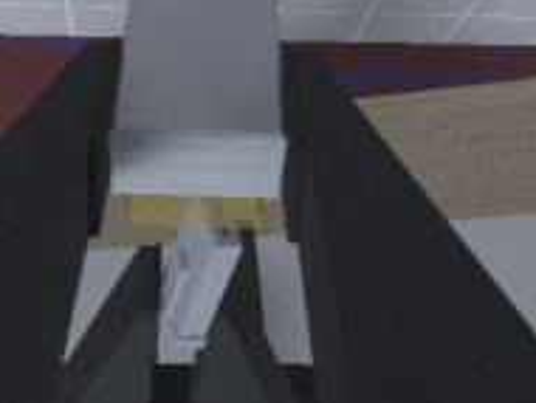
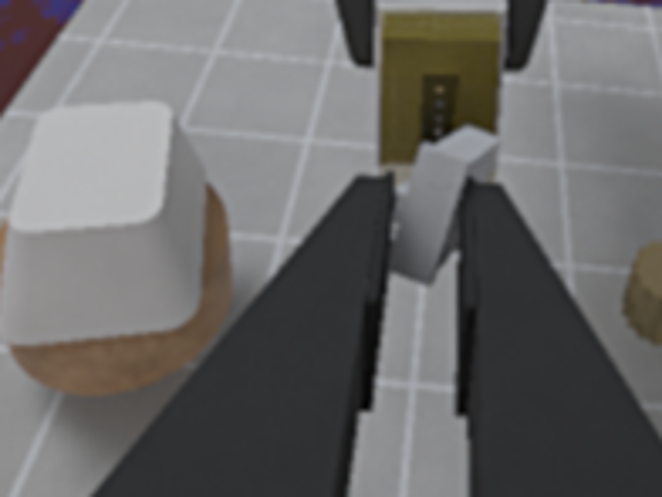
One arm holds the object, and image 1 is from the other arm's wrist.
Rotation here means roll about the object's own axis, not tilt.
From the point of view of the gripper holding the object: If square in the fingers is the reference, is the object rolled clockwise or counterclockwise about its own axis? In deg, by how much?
clockwise, 13°

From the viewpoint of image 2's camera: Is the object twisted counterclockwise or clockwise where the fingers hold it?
clockwise

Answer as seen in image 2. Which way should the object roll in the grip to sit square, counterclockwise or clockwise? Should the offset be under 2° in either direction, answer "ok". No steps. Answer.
counterclockwise

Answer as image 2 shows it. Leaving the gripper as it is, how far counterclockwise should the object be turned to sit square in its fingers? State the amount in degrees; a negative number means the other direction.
13
